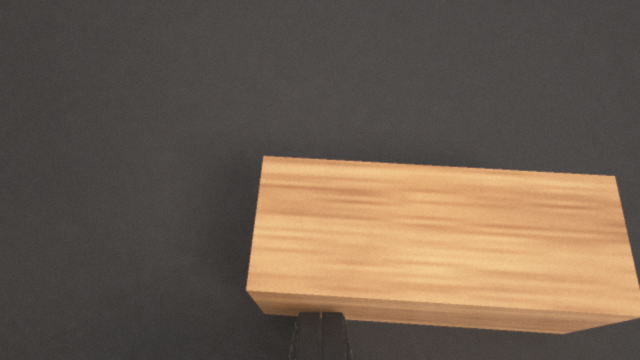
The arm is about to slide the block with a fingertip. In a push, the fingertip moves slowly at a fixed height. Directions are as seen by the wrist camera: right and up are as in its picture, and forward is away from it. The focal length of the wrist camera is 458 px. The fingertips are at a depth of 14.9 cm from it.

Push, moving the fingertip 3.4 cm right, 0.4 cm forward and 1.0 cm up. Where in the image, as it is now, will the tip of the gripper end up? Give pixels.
[424, 300]

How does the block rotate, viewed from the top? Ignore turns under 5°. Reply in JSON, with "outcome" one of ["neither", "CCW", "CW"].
{"outcome": "neither"}

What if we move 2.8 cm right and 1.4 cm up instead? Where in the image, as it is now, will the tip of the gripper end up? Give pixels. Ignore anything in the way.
[406, 290]

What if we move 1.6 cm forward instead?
[320, 318]

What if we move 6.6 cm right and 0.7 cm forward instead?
[513, 326]

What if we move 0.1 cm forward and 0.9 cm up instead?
[320, 306]

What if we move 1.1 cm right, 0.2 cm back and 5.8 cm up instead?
[356, 154]
